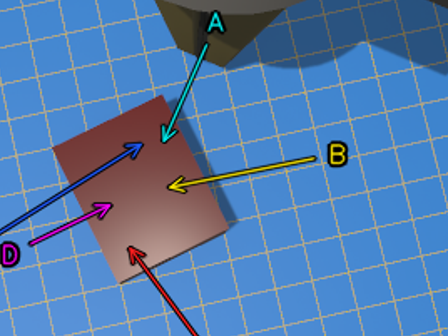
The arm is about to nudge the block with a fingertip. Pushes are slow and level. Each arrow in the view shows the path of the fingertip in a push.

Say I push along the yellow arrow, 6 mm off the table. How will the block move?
It slides along with almost no turn.
